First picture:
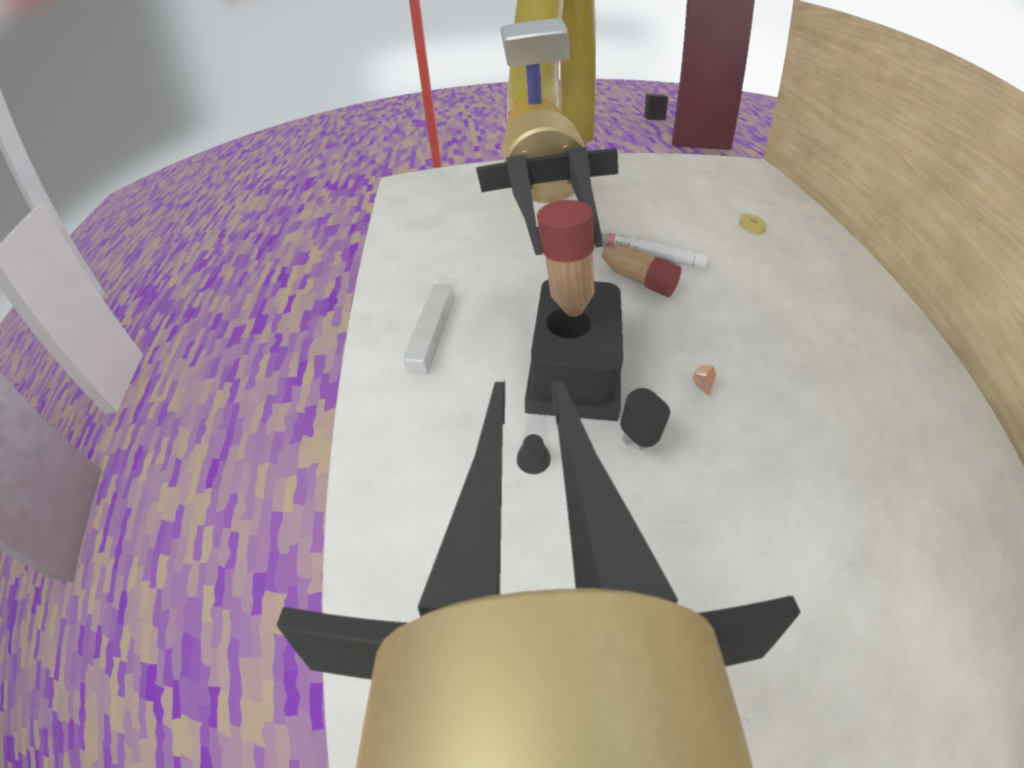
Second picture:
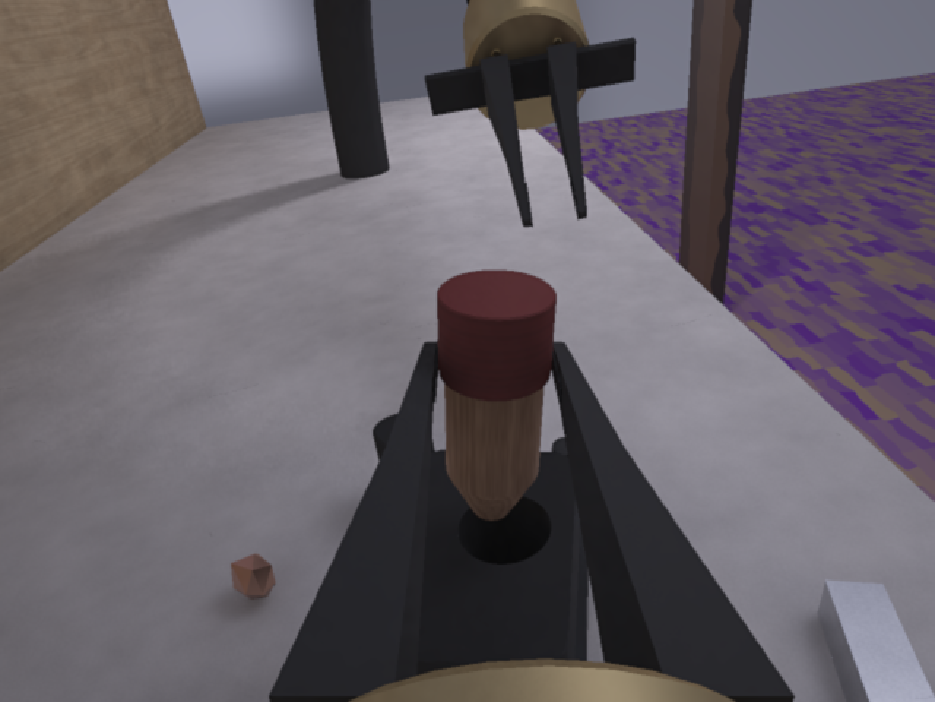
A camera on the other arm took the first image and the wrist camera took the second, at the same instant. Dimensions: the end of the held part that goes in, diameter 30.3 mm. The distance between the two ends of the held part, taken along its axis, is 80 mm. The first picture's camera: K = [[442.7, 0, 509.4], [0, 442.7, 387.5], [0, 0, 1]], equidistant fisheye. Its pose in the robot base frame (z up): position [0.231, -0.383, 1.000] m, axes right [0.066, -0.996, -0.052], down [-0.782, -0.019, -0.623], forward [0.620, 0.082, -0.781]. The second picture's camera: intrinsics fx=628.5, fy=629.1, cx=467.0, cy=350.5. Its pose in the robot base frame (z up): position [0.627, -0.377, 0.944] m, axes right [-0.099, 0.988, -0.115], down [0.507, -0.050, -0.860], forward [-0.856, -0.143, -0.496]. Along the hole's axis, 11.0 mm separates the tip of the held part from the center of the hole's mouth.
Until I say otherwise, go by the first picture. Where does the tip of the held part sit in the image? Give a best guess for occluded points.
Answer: (574, 310)

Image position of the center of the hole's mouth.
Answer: (568, 322)

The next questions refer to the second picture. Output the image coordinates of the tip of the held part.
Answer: (491, 506)

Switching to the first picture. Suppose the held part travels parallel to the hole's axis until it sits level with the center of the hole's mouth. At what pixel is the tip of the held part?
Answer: (573, 321)

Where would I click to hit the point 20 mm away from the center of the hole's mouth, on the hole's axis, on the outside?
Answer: (569, 301)

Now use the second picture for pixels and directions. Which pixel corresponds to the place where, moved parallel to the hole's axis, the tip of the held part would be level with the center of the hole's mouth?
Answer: (494, 529)

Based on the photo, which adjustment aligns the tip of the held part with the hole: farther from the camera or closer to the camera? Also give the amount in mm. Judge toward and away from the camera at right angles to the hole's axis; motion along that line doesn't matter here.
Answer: 0.7 mm farther

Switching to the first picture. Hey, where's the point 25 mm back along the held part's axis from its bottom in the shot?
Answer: (571, 283)

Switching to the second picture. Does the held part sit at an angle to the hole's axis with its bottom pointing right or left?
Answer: Left

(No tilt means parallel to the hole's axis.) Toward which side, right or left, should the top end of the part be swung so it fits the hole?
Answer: left

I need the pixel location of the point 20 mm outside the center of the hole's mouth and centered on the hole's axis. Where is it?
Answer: (499, 484)

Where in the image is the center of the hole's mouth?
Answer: (504, 527)

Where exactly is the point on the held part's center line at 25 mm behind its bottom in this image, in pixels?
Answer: (492, 448)
